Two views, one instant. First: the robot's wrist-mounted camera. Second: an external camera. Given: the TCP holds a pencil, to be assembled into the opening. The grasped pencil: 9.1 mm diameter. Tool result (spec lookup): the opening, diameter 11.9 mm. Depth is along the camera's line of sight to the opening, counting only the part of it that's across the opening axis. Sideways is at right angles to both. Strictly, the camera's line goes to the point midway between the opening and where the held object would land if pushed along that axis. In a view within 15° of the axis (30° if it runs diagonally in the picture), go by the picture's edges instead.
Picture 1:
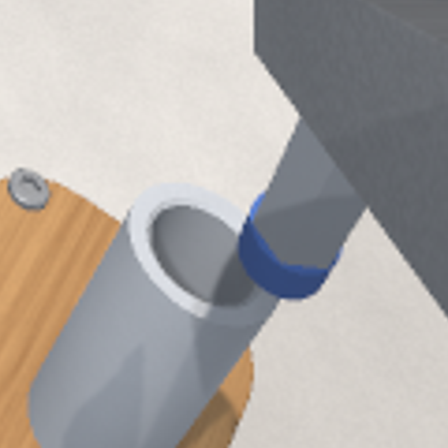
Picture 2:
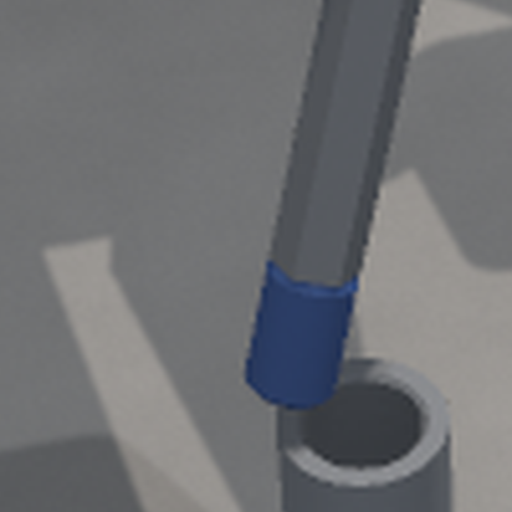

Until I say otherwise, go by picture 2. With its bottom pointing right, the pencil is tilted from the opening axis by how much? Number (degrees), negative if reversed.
-14.4
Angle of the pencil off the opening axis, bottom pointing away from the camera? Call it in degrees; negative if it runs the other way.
-15.0
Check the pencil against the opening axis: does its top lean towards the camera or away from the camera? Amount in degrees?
15.0° away
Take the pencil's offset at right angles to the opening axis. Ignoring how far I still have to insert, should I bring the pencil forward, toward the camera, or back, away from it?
I should bring it forward.
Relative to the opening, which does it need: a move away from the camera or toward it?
toward
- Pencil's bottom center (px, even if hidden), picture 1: (280, 259)
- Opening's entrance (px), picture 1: (204, 251)
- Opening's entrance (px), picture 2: (362, 420)
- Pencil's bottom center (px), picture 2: (287, 390)
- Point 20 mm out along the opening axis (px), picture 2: (353, 272)
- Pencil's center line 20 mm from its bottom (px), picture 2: (326, 210)
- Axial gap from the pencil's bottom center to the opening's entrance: 3.5 mm
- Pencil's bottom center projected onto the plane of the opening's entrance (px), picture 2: (289, 415)
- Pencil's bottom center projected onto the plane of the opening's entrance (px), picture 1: (270, 273)
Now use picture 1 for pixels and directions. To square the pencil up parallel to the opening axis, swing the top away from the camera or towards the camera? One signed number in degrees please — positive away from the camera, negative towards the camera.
20.6
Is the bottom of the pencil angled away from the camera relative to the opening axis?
Yes
